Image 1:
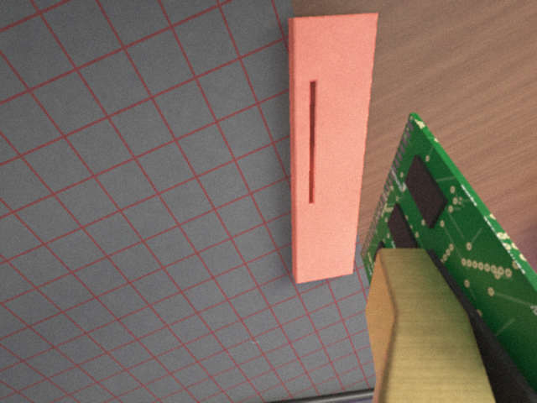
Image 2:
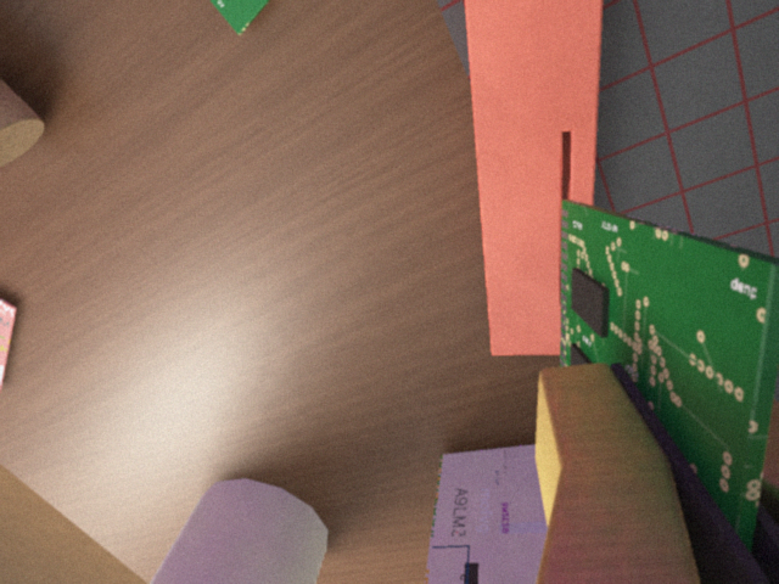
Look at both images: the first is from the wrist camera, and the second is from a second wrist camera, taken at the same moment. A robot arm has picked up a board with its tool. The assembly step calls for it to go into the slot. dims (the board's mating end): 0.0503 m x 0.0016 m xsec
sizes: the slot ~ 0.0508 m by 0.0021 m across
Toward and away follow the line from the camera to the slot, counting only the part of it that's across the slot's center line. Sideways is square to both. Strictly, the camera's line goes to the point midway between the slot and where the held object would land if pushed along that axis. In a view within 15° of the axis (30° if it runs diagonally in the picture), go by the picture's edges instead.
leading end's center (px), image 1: [383, 196]
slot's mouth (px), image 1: [312, 148]
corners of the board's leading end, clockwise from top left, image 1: [408, 114], [415, 114], [365, 251], [360, 251]
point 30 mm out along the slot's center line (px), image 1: [341, 179]
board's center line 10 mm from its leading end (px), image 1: [394, 222]
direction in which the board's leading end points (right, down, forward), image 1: [-0.03, -0.69, 0.73]
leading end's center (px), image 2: [564, 326]
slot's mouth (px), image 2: [565, 225]
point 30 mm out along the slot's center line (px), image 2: [581, 278]
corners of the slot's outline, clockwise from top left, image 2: [562, 132], [572, 131], [568, 302], [560, 302]
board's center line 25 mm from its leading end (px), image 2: [613, 384]
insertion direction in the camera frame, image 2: [0.19, -0.52, 0.83]
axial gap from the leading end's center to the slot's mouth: 45.9 mm
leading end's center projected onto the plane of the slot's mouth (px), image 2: [545, 232]
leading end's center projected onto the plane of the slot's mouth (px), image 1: [325, 143]

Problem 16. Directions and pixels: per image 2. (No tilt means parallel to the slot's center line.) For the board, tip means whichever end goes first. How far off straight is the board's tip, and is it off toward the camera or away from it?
12°, away from the camera

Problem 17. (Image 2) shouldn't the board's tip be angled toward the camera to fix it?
yes

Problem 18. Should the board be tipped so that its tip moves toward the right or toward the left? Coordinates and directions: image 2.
Its tip should move toward the right.

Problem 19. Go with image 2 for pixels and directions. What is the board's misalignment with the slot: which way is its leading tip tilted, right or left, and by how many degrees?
Left, 13 degrees

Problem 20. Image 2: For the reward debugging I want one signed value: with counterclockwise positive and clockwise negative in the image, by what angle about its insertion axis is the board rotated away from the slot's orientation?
-3°

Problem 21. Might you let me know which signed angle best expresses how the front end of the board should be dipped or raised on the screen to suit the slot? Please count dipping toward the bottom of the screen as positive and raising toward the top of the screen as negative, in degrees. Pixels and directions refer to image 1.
+15°
